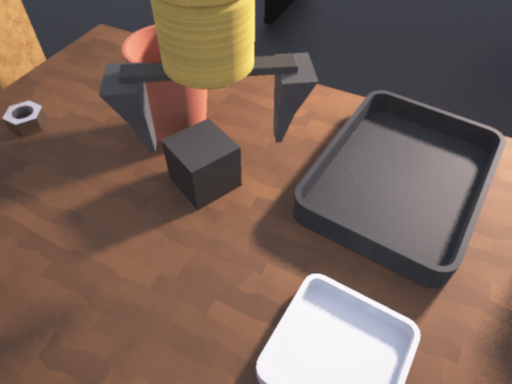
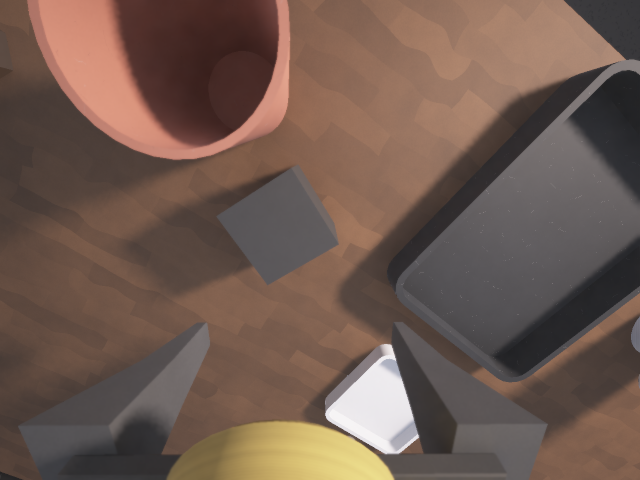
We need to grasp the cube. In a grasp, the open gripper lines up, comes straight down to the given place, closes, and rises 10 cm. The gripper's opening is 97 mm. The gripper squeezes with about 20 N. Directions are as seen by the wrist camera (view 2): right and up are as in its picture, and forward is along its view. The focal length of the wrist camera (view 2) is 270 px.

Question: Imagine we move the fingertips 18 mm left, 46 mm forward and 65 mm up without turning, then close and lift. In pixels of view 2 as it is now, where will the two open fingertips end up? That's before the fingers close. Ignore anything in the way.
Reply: (210, 218) and (349, 217)

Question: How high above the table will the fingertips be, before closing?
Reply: 33 mm

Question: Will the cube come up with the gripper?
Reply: Yes

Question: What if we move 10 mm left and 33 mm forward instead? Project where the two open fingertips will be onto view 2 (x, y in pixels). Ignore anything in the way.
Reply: (215, 315) and (363, 315)

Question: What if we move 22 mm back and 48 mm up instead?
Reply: (187, 242) and (405, 242)

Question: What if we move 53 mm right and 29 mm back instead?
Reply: (305, 357) and (535, 356)

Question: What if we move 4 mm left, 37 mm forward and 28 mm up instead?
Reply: (225, 272) and (371, 271)

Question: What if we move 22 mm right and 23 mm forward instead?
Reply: (260, 320) and (418, 320)

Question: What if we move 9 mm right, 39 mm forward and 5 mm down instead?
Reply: (246, 319) and (390, 319)

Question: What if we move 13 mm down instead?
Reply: (209, 358) and (392, 357)

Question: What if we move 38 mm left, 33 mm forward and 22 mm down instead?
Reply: (170, 348) and (319, 348)
